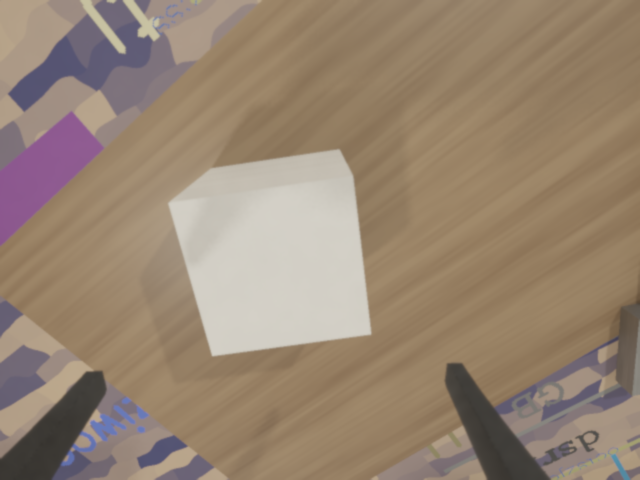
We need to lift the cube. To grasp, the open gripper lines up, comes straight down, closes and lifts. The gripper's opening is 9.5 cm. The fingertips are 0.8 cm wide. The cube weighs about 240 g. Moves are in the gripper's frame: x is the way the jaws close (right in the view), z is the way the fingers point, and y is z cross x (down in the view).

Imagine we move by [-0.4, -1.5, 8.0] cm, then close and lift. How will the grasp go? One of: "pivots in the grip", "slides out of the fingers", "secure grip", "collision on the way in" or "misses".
secure grip
